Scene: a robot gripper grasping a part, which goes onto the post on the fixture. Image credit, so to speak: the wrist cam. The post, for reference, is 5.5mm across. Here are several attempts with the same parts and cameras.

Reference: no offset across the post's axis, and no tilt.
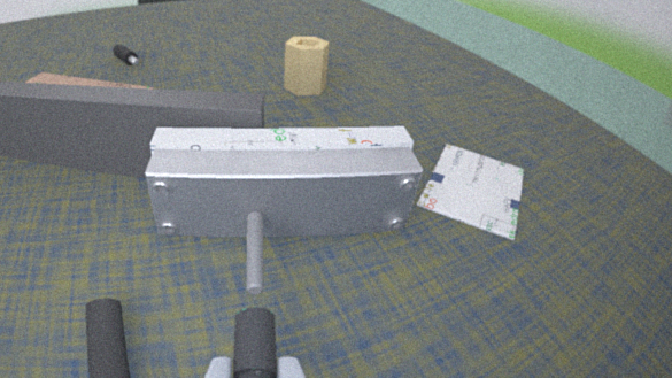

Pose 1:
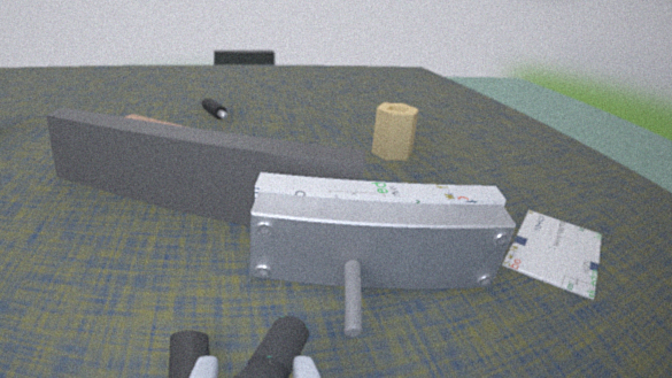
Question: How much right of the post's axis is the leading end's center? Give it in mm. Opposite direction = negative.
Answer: -18.9

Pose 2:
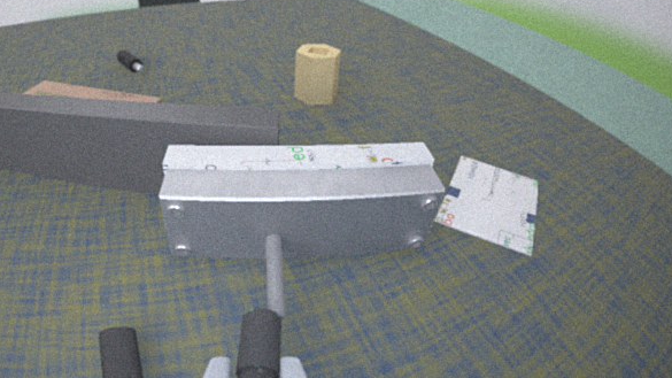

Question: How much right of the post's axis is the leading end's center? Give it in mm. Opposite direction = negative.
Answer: -4.5

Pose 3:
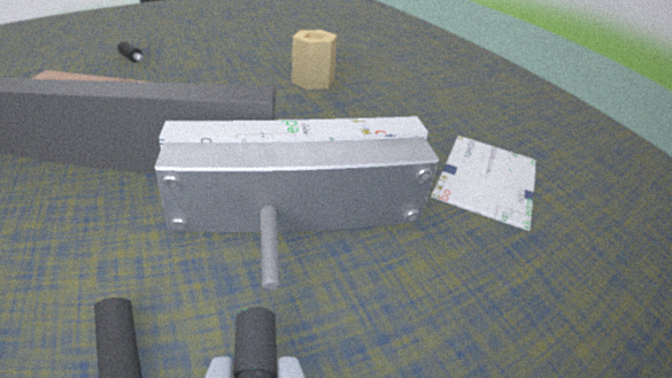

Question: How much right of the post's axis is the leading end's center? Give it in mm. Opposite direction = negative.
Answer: -4.7

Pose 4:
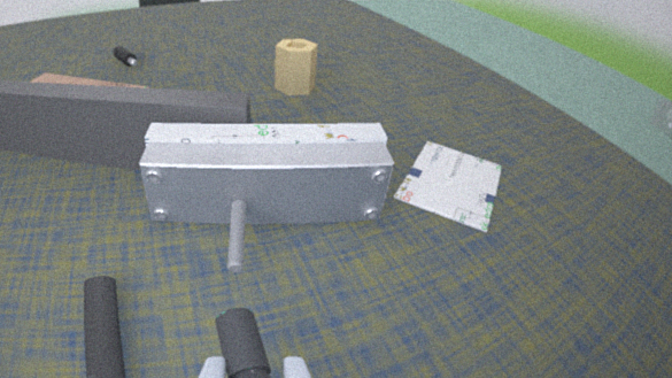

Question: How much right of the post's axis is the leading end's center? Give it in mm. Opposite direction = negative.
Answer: 0.5

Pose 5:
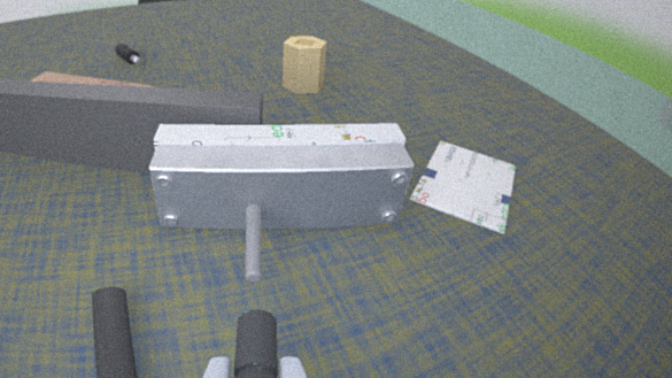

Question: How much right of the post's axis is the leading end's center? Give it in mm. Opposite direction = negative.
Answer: 1.2

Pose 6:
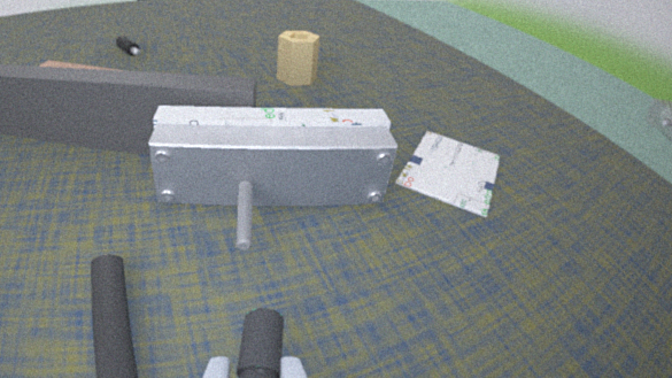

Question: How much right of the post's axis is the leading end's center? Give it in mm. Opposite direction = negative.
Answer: 6.6

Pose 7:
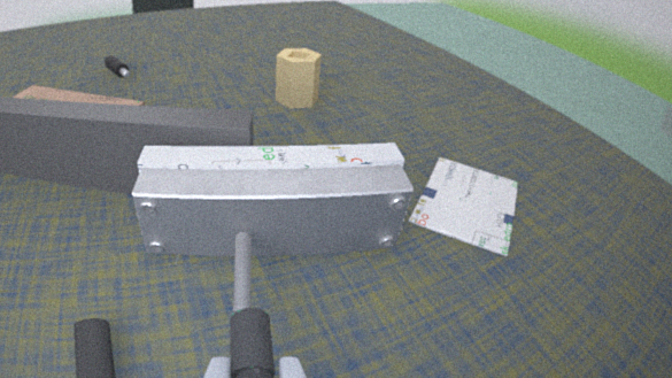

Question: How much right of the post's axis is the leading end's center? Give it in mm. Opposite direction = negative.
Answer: 2.3
